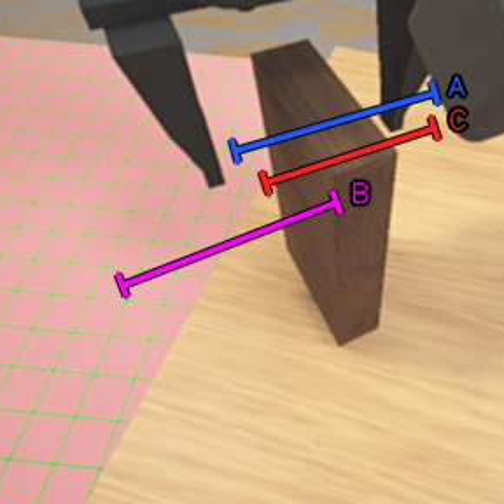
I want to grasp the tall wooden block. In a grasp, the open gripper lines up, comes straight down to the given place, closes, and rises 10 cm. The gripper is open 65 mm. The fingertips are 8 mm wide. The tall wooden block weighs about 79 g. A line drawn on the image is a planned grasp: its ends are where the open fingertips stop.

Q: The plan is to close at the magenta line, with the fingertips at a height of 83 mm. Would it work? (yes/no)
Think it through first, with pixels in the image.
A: Open fingertips: (122, 285) and (336, 202)
Way in: a finger hits the tall wooden block at (360, 145).
Answer: no
